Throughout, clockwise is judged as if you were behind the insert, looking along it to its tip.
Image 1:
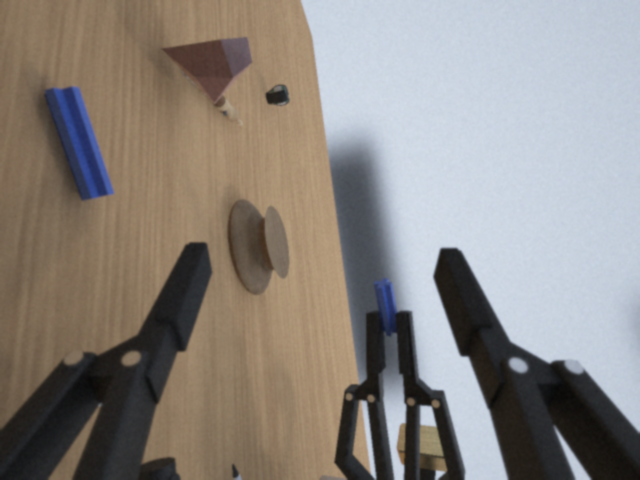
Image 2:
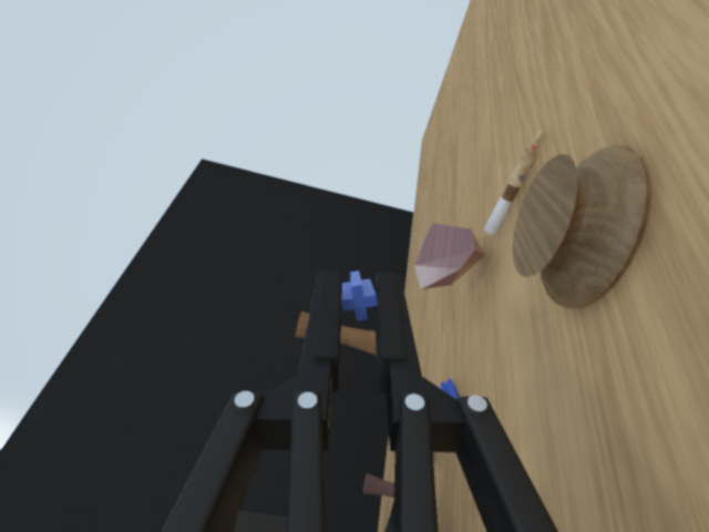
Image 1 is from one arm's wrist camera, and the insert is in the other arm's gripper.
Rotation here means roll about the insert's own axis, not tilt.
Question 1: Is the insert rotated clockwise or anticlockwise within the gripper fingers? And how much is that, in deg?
10 degrees anticlockwise

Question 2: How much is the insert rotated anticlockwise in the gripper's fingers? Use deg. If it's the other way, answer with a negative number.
10

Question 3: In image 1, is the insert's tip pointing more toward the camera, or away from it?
toward
